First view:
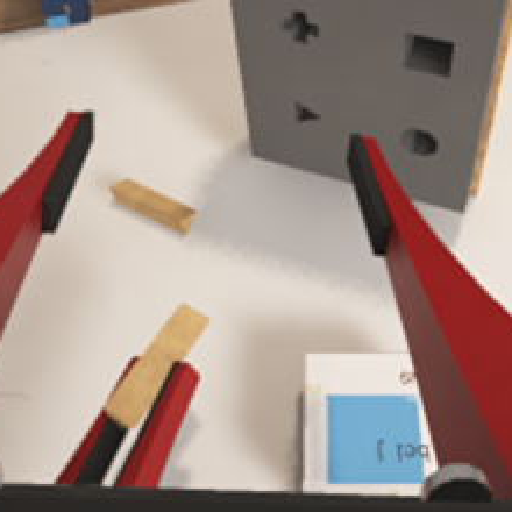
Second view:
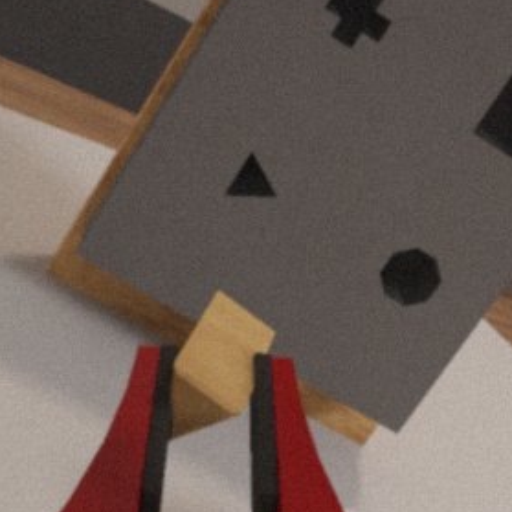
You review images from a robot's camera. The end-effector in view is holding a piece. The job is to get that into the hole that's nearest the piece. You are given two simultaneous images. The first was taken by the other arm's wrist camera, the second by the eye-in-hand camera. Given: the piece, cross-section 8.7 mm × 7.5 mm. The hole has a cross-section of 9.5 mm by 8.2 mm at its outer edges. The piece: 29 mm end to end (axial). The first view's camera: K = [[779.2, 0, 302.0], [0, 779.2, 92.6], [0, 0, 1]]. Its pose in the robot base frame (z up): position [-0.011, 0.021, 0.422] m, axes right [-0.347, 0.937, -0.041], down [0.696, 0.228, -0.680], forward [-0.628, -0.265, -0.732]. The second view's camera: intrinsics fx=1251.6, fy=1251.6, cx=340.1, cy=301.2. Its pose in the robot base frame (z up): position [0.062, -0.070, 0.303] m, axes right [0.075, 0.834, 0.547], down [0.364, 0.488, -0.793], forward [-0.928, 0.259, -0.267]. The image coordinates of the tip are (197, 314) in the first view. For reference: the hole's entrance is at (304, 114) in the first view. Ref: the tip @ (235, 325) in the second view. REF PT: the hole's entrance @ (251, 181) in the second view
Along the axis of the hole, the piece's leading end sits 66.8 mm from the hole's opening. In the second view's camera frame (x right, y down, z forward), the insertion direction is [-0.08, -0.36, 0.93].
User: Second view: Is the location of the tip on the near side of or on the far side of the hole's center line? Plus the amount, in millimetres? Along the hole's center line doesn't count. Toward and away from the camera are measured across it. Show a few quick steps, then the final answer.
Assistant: The second view: tip at (235, 325), hole at (251, 181)
The first view: tip at (197, 314), hole at (304, 114)
Let g be the gap along the axis, d the offset away from the second view's camera, and s the offset to the right in the second view
s ≈ -2.5 mm
In the second view it looks 17.7 mm out along the axis: 0.27 g + 0.96 d + 0.02 s = 17.7
In the first view it looks 53.9 mm out along the axis: 0.79 g + 0.38 d - 0.48 s = 53.9
Solving: g = 66.9 mm, d = -0.3 mm
=> 0.3 mm to the near side

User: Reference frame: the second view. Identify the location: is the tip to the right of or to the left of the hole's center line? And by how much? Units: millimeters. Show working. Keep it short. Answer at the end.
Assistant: Tip at (235, 325), hole at (251, 181)
Gap along the axis ≈ 66.8 mm
Pushed straight in, it lands at (236, 178)
Its miss has a component of 14.3 px left
Scale that way ≈ 5.78 px/mm
Offset = 14.3 / 5.78 = 2.5 mm
=> 2.5 mm left

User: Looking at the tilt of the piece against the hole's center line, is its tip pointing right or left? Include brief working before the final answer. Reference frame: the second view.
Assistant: Tip at (235, 325)
20 mm back along its center line: (208, 379)
If it were straight, that would be at (235, 395)
The difference has a component of 26.4 px left
At about 9.24 px/mm, that's 26.4 / 9.24 = 2.9 mm
Its tail end leans asin(2.9 / 20) = 8° that way, so its tip points right
=> right

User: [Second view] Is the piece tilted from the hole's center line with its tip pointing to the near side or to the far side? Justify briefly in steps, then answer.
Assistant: Tip at (235, 325)
20 mm back along its center line: (208, 379)
If it were straight, that would be at (235, 395)
The difference has a component of 15.8 px to the near side
At about 8.34 px/mm, that's 15.8 / 8.34 = 1.9 mm
Its tail end leans asin(1.9 / 20) = 5° that way, so its tip points to the far side
=> far side

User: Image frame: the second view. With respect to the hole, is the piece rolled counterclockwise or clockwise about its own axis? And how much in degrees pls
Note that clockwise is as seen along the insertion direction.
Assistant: 26° counterclockwise

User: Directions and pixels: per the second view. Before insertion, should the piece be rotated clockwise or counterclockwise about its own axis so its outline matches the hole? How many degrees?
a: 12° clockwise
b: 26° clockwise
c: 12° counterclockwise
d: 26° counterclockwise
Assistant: b
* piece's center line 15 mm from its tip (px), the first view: (159, 368)
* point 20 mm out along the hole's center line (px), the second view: (252, 216)
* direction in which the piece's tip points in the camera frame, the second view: [0.07, -0.27, 0.96]
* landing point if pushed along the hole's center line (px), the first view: (296, 113)
